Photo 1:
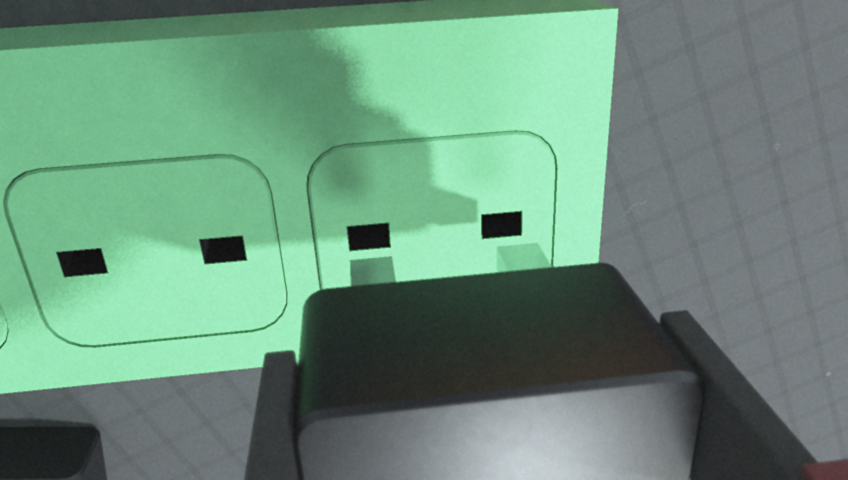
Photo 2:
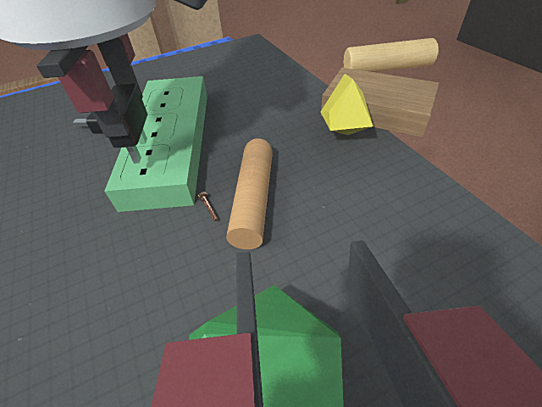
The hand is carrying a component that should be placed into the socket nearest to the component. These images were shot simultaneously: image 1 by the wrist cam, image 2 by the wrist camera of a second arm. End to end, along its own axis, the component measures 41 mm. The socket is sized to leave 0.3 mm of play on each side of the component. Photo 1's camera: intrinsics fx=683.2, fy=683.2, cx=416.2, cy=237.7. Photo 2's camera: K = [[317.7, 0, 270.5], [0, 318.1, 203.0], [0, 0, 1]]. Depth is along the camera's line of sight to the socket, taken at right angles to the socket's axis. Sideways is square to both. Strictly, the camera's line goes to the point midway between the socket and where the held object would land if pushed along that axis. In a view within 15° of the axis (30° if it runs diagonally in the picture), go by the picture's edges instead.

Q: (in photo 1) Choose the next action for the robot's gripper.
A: It's lined up and straight, so slide it straight in.

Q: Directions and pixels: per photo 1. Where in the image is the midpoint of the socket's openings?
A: (435, 231)

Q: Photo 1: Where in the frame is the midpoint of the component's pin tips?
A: (444, 261)

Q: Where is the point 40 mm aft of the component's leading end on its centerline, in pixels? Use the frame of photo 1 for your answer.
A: (501, 451)

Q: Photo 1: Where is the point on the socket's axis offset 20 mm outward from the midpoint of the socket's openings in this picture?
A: (454, 293)

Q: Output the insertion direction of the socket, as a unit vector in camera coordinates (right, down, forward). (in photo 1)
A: [-0.10, -0.44, 0.89]

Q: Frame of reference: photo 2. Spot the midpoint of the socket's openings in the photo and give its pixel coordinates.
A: (146, 161)

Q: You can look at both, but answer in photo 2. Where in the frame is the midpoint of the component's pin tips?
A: (141, 151)

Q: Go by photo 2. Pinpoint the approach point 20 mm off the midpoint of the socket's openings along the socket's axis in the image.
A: (136, 140)

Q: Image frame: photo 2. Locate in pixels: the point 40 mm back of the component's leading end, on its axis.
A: (118, 101)

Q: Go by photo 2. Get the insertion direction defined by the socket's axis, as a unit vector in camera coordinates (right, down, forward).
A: [0.05, 0.67, 0.74]

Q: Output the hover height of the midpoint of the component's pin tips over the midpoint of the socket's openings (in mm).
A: 10.2 mm

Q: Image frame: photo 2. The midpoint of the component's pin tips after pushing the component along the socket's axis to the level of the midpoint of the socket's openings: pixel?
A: (145, 161)

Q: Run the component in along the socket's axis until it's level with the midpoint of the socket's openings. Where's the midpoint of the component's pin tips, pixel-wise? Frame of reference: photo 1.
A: (435, 232)
